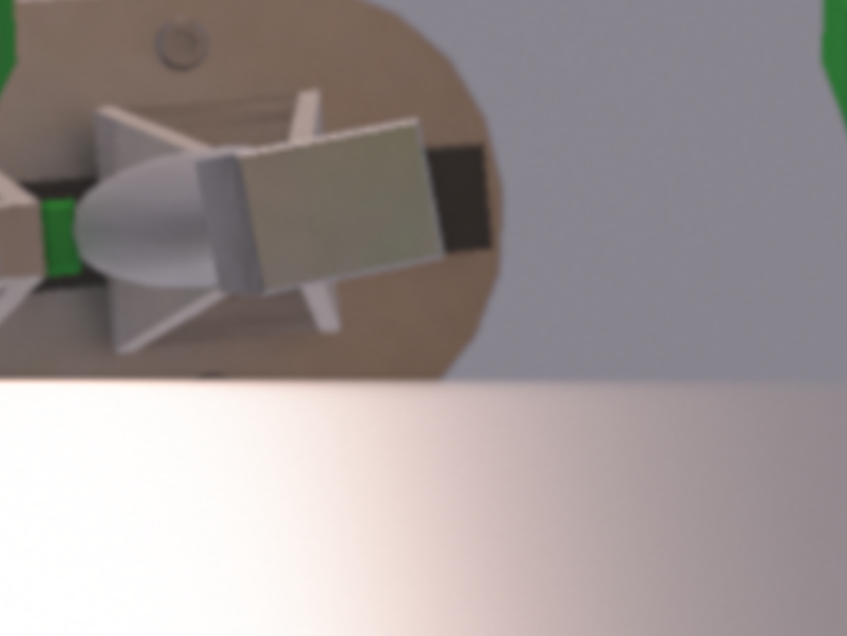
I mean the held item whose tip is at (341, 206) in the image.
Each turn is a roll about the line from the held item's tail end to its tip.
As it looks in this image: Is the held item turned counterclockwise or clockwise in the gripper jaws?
counterclockwise
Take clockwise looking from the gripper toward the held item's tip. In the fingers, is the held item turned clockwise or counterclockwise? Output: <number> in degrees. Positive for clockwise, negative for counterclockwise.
+6
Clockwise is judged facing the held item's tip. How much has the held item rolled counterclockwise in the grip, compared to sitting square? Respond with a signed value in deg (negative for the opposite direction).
+6
